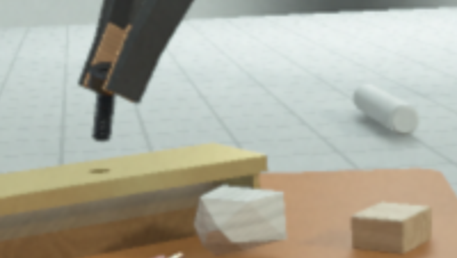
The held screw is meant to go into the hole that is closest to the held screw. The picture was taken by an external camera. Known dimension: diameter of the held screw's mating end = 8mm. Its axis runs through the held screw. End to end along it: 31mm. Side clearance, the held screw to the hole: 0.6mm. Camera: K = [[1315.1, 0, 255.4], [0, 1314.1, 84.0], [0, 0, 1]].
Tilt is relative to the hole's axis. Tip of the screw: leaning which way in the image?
Left
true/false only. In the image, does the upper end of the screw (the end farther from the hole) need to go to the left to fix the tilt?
true
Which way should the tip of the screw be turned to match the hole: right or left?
Right
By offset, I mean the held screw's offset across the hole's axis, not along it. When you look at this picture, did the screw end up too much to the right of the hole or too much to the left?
right
